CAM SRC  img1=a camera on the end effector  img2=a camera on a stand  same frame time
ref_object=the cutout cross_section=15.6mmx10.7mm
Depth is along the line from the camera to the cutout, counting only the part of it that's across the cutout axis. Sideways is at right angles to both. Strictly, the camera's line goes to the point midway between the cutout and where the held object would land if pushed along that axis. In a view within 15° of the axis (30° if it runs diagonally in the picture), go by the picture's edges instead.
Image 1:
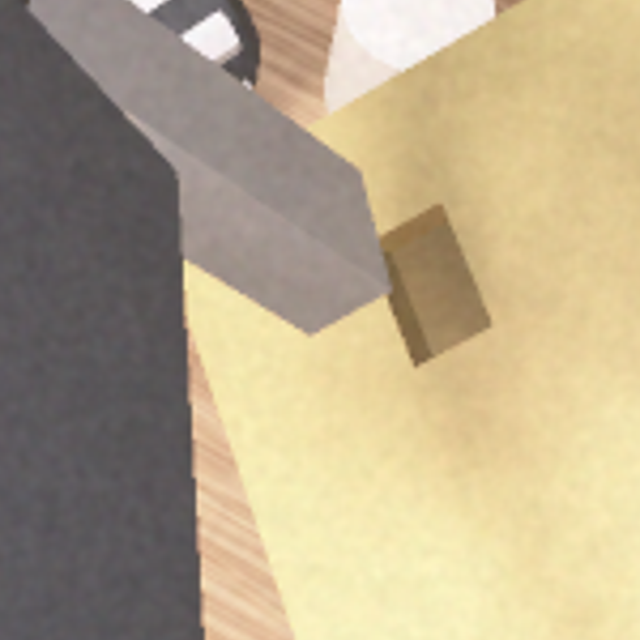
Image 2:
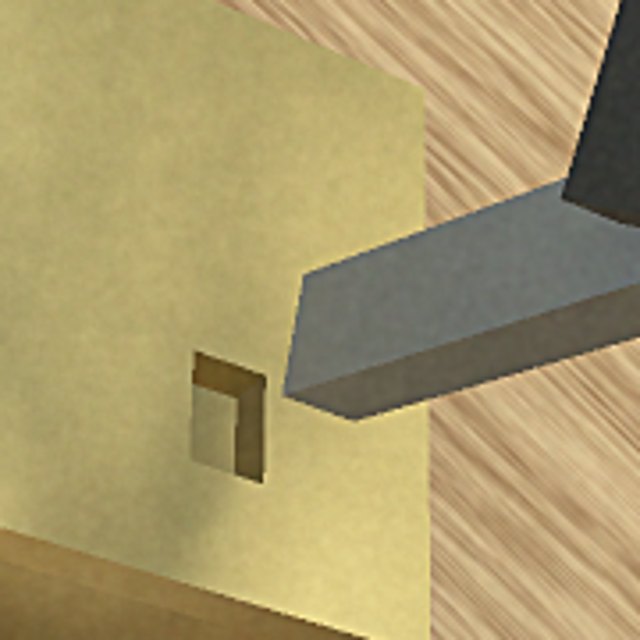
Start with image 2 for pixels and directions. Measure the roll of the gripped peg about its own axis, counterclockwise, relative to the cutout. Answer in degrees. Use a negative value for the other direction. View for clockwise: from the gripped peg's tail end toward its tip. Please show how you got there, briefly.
Across its tip, its midline runs from (315,405) to (335,293)
Matched to the cutout, that would run from (316,405) to (335,293)
So it's rolled about 0°
So: 0
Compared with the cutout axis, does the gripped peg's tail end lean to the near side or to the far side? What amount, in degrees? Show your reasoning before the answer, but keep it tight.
If it were straight, the gripped peg would be seen about 45° from end-on
It's seen about 35° from end-on
Its tail end leans 45 - 35 = 10° to the near side, so its tip points to the far side
So: 10° to the near side
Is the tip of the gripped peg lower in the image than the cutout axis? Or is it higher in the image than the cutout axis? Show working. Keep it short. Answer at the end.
Tip at (325,348), cutout at (228,416)
Gap along the axis ≈ 20.9 mm
Pushed straight in, it lands at (230,422)
Its miss has a component of 6.0 px toward the bottom of the picture
Scale that way ≈ 8.13 px/mm
Offset = 6.0 / 8.13 = 0.7 mm
So: lower
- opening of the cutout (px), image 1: (427,284)
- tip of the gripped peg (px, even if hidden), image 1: (339,253)
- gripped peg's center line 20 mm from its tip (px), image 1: (227,178)
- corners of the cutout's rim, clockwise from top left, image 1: (365,244), (441,201), (493,325), (414,368)
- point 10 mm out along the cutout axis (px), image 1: (389,272)
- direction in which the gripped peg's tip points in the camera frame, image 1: [0.55, 0.50, 0.67]
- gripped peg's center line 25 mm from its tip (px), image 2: (448,308)
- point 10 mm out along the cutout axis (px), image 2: (273,382)
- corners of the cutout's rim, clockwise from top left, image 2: (193,349), (266,375), (263,484), (189,460)
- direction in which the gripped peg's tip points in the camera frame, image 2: [-0.59, 0.22, 0.78]
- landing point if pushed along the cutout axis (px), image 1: (423,280)
